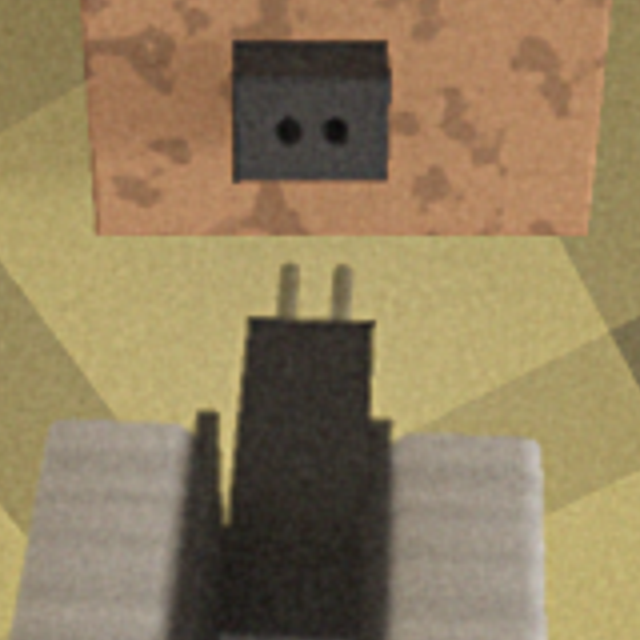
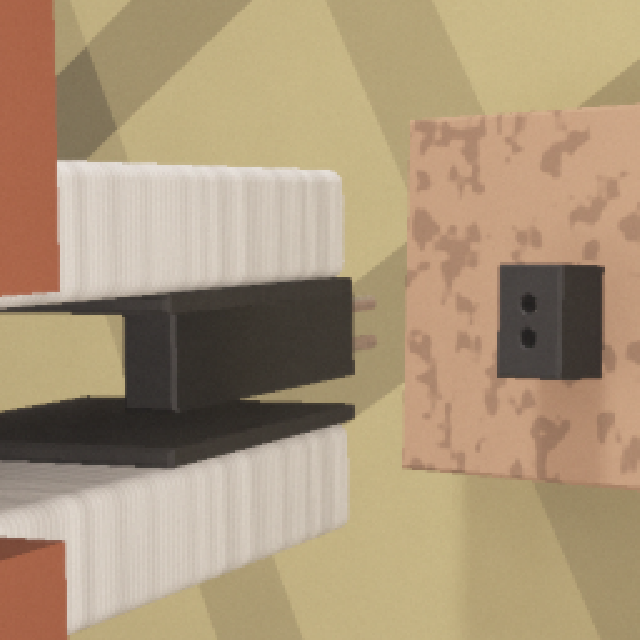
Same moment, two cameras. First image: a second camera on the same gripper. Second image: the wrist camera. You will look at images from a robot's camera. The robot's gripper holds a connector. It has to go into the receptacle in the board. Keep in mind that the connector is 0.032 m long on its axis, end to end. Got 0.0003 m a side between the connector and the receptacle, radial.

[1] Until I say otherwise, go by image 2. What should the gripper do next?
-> Swing the connector's rear end 4 degrees toward the top of the picture and 14 degrees further from the camera, pivoting on its leading end. Then push it straight in.
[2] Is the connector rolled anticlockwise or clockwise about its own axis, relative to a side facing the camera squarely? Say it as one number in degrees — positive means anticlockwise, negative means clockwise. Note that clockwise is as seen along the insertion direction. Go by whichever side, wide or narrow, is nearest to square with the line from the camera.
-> -8
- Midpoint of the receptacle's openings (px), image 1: (311, 132)
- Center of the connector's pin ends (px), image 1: (316, 271)
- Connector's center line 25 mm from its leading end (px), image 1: (294, 559)
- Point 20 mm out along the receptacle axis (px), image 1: (316, 249)
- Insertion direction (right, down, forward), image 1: [-0.01, -0.62, 0.79]
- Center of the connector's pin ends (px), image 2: (370, 322)
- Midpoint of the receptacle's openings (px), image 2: (527, 321)
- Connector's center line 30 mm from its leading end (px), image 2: (168, 353)
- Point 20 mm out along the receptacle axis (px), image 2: (395, 321)
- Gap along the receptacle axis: 23.4 mm
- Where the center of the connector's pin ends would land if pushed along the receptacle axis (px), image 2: (527, 322)
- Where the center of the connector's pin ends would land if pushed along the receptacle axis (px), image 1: (310, 131)
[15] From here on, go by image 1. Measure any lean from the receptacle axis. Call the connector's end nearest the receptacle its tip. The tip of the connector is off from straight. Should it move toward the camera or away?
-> away
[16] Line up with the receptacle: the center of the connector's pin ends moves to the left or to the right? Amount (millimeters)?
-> Right, 0.1 mm
